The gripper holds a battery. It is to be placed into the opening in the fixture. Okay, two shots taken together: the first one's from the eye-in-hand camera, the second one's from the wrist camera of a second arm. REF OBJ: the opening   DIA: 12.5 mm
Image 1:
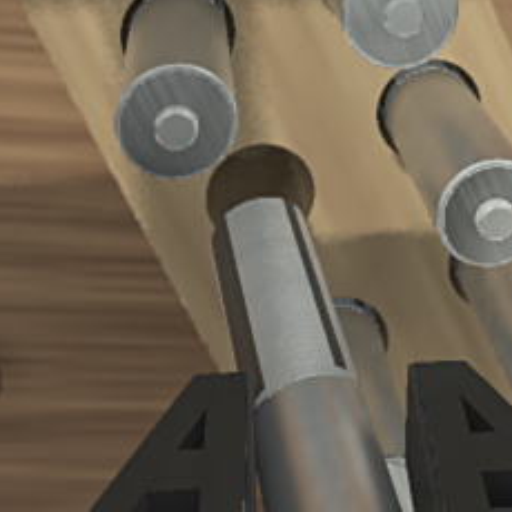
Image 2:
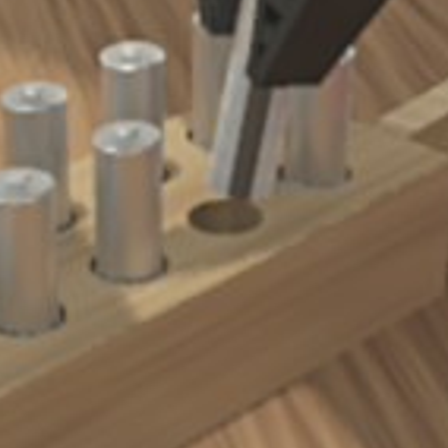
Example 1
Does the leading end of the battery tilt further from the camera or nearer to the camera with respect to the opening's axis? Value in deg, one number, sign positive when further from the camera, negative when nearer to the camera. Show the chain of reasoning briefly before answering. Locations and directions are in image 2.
If it were straight, the battery would be seen about 62° from end-on
It's seen about 74° from end-on
Its back end leans 74 - 62 = 12° further from the camera, so its leading end points nearer to the camera
Answer: -12
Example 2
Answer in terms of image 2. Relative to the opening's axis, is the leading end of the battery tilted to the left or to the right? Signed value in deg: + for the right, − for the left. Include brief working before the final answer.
Leading end at (237, 191)
10 mm back along its center line: (250, 132)
If it were straight, that would be at (239, 135)
The difference has a component of 10.7 px to the right
At about 6.4 px/mm, that's 10.7 / 6.4 = 1.7 mm
Its back end leans asin(1.7 / 10) = 10° that way, so its leading end points to the left
Answer: -10
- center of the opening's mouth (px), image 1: (260, 195)
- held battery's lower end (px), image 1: (257, 233)
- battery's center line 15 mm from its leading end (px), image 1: (289, 352)
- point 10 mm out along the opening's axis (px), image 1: (268, 245)
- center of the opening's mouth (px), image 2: (225, 217)
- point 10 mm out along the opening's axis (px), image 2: (226, 162)
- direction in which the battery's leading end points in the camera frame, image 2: [-0.12, 0.91, 0.40]
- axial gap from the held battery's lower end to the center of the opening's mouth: 4.6 mm
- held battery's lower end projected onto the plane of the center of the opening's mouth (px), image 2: (237, 216)
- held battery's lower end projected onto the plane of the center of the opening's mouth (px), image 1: (254, 211)
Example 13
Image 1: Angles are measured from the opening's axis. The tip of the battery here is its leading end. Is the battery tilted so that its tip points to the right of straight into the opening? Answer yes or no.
no
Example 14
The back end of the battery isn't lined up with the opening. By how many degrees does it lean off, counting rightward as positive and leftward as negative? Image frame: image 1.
+5°
